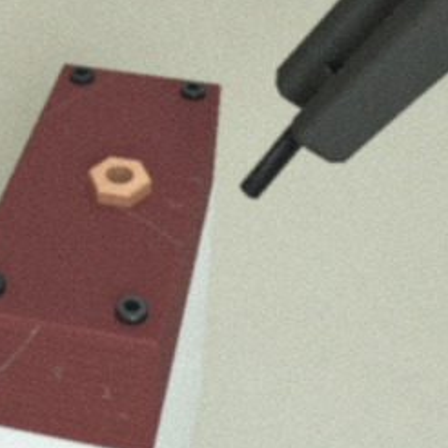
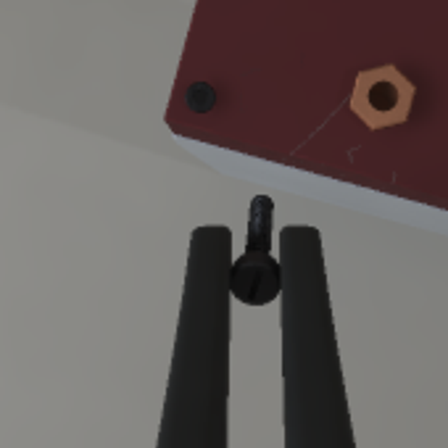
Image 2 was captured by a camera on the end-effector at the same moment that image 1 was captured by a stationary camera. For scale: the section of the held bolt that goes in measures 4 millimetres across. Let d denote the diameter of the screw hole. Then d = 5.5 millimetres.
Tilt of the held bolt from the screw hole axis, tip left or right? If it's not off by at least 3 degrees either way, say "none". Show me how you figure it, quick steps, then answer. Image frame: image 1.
Tip at (248,191)
10 mm back along its center line: (283,150)
If it were straight, that would be at (254,143)
The difference has a component of 30.2 px right
At about 6.29 px/mm, that's 30.2 / 6.29 = 4.8 mm
Its back end leans asin(4.8 / 10) = 29° that way, so its tip points left
Final answer: left

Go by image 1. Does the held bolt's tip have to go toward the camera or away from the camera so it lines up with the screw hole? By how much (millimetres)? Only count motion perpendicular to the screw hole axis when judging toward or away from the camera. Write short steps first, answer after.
Tip at (248,191), screw hole at (119,174)
Gap along the axis ≈ 13.4 mm
Pushed straight in, it lands at (242,251)
Its miss has a component of 66.8 px toward the camera
Scale that way ≈ 3.61 px/mm
Offset = 66.8 / 3.61 = 18.5 mm
Final answer: 18.5 mm away

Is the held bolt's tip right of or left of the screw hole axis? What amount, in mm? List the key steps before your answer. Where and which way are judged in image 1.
Tip at (248,191), screw hole at (119,174)
Gap along the axis ≈ 13.4 mm
Pushed straight in, it lands at (242,251)
Its miss has a component of 127.2 px right
Scale that way ≈ 5.57 px/mm
Offset = 127.2 / 5.57 = 22.8 mm
Final answer: 22.8 mm right
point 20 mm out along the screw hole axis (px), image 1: (122,87)
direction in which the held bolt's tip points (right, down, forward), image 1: [-0.48, 0.73, 0.49]
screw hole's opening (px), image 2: (383,96)
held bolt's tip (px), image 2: (261,204)
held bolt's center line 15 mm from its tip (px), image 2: (258,247)
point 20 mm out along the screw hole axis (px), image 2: (396,80)
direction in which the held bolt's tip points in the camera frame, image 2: [0.04, -0.49, 0.87]
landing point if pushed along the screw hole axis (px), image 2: (261,207)
